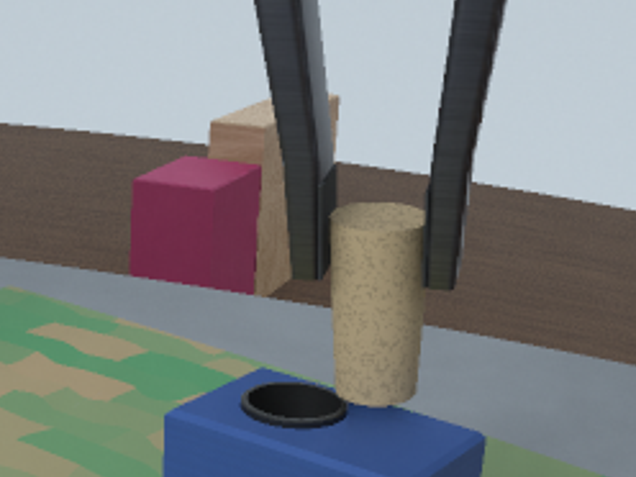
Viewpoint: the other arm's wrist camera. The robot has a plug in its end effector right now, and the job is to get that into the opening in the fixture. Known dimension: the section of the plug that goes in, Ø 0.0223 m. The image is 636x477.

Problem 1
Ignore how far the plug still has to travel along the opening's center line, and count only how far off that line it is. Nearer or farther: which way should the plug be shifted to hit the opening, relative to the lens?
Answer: Nearer
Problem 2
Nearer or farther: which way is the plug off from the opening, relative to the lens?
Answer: Farther
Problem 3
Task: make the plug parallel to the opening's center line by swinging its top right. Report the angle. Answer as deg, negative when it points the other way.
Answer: 4
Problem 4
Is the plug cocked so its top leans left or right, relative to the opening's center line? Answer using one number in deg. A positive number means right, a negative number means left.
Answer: -4
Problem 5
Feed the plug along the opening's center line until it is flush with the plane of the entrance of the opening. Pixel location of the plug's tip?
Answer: (375, 398)
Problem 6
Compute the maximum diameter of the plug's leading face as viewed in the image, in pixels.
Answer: 81 px
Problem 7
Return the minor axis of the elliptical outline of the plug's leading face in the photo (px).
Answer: 33 px
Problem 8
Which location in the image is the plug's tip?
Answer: (375, 389)
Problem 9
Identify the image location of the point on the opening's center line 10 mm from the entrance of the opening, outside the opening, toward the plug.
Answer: (297, 362)
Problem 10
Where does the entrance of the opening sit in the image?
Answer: (294, 400)
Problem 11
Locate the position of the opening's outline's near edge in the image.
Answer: (291, 418)
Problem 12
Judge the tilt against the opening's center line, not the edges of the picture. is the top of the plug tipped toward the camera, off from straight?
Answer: yes
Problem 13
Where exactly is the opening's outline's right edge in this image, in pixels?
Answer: (341, 404)
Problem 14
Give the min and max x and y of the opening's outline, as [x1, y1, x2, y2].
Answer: [247, 383, 341, 418]
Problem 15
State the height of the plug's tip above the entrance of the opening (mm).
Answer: 2.4 mm
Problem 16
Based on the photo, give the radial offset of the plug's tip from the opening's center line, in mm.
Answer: 20.6 mm
